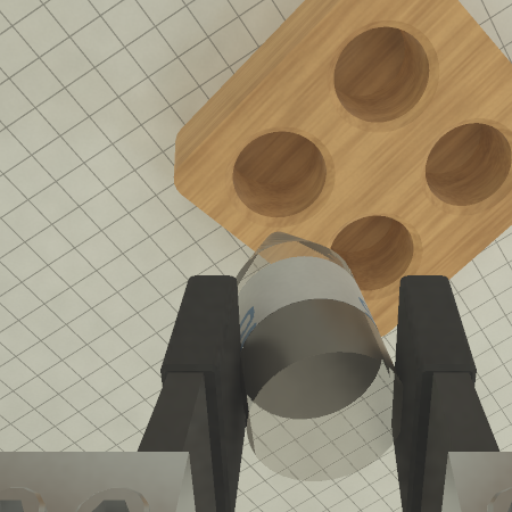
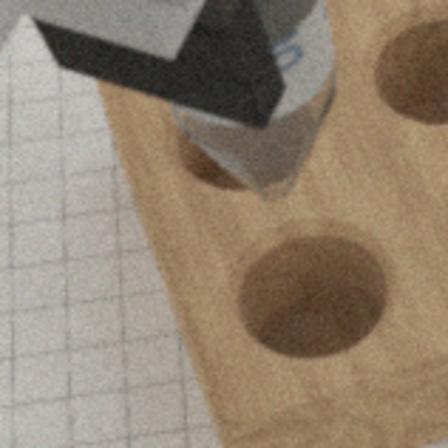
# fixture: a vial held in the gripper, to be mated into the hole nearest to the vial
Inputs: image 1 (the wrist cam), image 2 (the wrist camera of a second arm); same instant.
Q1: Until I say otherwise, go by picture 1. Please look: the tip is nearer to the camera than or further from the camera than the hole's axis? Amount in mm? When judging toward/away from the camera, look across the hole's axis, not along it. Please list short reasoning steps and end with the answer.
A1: Picture 1: tip at (277, 243), hole at (280, 178)
Picture 2: tip at (274, 185), hole at (311, 288)
Let g be the gap along the axis, d the offset away from picture 1's camera, and s the offset to the right in picture 1
s ≈ -3.9 mm
In picture 1 it looks 11.6 mm out along the axis: 0.43 g + 0.9 d + 0.03 s = 11.6
In picture 2 it looks 14.0 mm out along the axis: 0.57 g - 0.32 d + 0.75 s = 14.0
Solving: g = 29.2 mm, d = -0.9 mm
=> 0.9 mm nearer
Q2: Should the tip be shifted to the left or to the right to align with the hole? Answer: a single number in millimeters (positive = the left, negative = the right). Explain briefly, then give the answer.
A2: Tip at (277, 243), hole at (280, 178)
Gap along the axis ≈ 29.0 mm
Pushed straight in, it lands at (263, 180)
Its miss has a component of 17.4 px to the left
Scale that way ≈ 4.44 px/mm
Offset = 17.4 / 4.44 = 3.9 mm
=> -3.9
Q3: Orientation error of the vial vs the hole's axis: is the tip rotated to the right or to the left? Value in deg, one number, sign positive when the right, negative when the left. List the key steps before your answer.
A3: Tip at (277, 243)
30 mm back along its center line: (305, 338)
If it were straight, that would be at (300, 343)
The difference has a component of 5.6 px to the right
At about 6.72 px/mm, that's 5.6 / 6.72 = 0.8 mm
Its tail end leans asin(0.8 / 30) = 2° that way, so its tip points to the left
=> -2
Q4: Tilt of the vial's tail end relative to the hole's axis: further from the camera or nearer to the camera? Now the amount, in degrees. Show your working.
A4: If it were straight, the vial would be seen about 30° from end-on
It's seen about 29° from end-on
Its tail end leans 30 - 29 = 1° nearer to the camera, so its tip points further from the camera
=> 1° nearer
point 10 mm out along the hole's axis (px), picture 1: (286, 198)
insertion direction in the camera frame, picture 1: [-0.17, -0.43, 0.89]
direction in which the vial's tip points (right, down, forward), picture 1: [-0.19, -0.40, 0.90]
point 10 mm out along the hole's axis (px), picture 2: (303, 247)
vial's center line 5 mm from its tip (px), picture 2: (268, 160)
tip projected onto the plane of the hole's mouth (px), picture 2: (299, 310)
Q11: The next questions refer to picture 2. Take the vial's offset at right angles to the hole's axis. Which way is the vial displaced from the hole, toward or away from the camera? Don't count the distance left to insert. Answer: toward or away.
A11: toward
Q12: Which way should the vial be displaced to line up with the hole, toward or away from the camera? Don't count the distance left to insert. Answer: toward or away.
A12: away
